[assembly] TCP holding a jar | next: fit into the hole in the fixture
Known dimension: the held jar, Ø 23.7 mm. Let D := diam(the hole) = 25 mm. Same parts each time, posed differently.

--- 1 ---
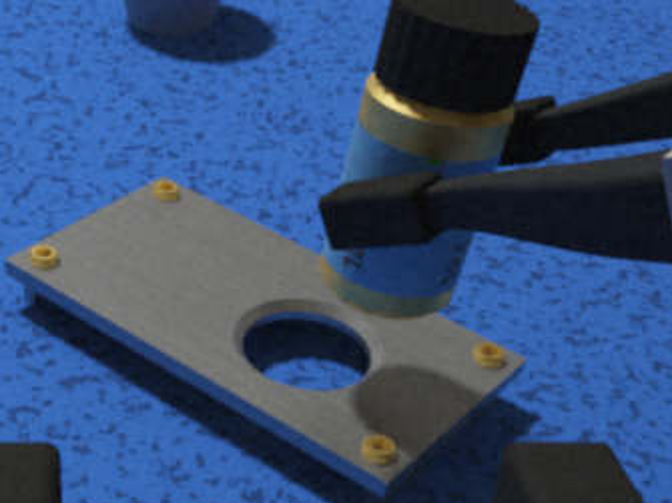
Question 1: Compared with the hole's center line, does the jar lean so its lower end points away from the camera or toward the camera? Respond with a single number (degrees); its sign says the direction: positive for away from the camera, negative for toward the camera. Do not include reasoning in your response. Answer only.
-5
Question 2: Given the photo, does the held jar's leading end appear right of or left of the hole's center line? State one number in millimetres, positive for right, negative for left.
11.0
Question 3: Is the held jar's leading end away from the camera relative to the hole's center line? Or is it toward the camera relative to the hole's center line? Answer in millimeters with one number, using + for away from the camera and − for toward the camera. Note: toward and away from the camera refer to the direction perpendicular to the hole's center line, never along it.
-5.7
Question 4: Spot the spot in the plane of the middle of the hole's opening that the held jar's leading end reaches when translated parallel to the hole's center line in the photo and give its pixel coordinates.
(362, 372)

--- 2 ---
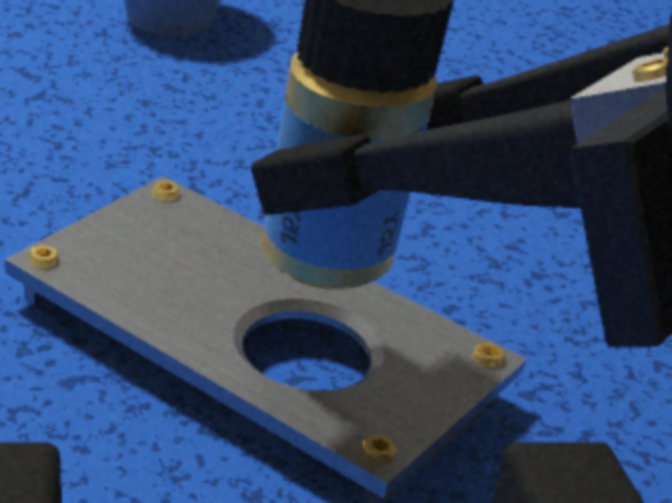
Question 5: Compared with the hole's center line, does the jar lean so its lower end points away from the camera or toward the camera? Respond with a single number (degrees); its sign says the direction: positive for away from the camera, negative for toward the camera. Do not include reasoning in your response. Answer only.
0
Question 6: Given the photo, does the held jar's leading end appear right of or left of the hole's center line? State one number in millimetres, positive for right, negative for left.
0.0
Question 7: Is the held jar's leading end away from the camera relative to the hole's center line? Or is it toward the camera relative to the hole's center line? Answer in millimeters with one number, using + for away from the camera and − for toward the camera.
0.0
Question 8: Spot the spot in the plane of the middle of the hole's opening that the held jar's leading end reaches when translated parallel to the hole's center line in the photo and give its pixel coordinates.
(308, 342)

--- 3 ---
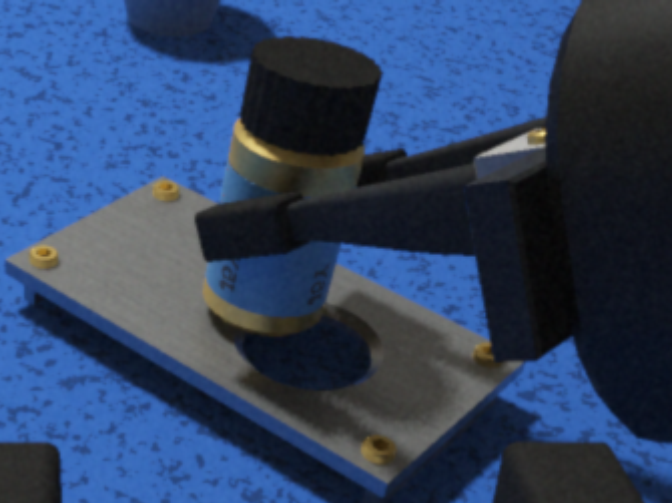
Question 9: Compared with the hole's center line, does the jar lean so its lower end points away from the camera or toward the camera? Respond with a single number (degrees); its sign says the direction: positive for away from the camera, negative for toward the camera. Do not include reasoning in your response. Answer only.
-5
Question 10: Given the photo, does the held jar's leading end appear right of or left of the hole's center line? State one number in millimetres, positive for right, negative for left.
-10.2
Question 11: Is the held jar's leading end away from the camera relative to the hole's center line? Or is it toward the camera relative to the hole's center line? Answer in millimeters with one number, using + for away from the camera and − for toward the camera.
6.9
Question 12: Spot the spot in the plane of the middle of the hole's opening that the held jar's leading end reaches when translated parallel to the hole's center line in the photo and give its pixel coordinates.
(260, 313)

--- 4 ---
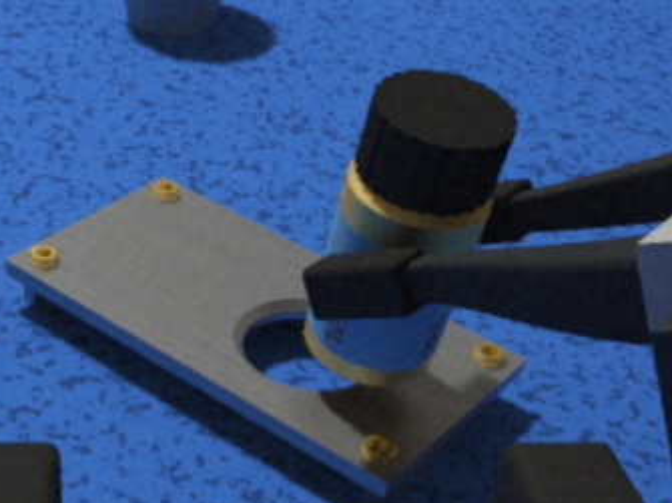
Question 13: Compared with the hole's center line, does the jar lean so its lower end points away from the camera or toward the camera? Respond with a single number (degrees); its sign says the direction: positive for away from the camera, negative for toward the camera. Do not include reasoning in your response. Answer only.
4
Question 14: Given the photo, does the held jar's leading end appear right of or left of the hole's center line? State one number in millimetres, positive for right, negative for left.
10.7
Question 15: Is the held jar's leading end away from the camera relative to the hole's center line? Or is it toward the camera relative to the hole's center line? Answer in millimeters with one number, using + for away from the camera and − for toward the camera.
-7.1
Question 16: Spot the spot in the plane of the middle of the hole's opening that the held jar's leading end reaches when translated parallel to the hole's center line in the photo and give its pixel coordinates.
(359, 376)

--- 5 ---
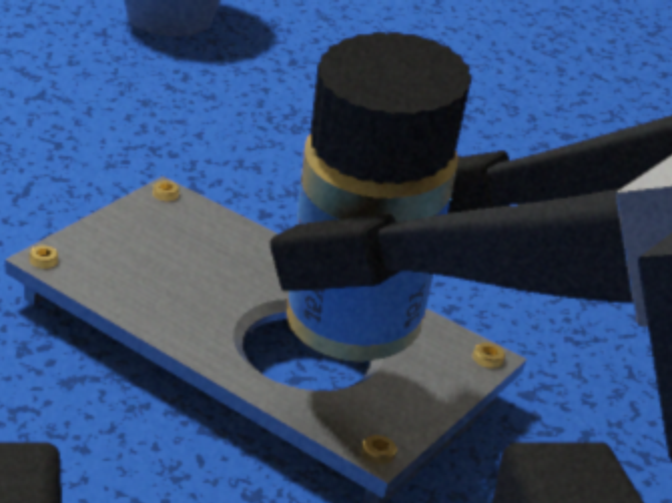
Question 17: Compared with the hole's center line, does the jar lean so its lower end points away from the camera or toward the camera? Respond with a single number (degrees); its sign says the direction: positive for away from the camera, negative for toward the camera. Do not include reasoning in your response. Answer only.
6
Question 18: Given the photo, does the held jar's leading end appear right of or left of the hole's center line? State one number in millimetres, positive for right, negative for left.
7.2
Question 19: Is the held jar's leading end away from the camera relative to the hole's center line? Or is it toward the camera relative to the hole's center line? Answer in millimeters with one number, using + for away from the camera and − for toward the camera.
-9.8
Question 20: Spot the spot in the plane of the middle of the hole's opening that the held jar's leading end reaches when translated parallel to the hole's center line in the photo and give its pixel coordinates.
(339, 380)

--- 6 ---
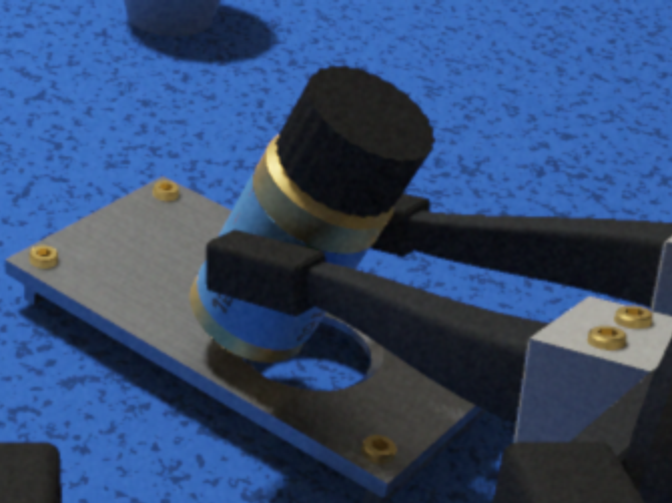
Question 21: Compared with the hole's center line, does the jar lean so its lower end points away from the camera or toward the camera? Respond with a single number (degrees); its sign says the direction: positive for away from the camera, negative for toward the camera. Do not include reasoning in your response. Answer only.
5
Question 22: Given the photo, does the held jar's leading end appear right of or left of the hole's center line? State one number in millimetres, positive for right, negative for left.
-12.6
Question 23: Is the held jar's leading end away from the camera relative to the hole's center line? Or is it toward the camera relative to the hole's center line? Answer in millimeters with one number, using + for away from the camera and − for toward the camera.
-2.9
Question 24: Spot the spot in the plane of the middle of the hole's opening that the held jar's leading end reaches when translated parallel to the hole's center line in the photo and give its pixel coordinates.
(241, 340)

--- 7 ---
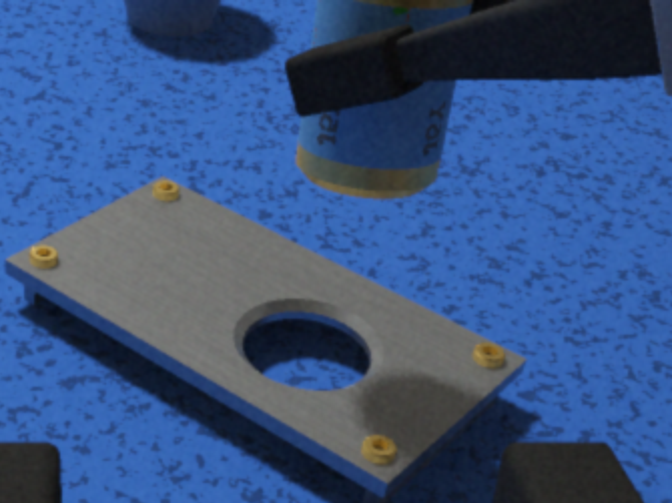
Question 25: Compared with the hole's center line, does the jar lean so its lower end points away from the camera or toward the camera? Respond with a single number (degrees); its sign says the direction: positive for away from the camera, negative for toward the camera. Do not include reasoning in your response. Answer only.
-11
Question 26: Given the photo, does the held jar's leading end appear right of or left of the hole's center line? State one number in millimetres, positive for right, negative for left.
3.7
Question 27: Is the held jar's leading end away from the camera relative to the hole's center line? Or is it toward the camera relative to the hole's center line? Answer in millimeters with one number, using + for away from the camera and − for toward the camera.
-2.1
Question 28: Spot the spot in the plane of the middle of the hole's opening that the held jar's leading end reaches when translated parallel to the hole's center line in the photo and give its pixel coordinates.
(326, 352)
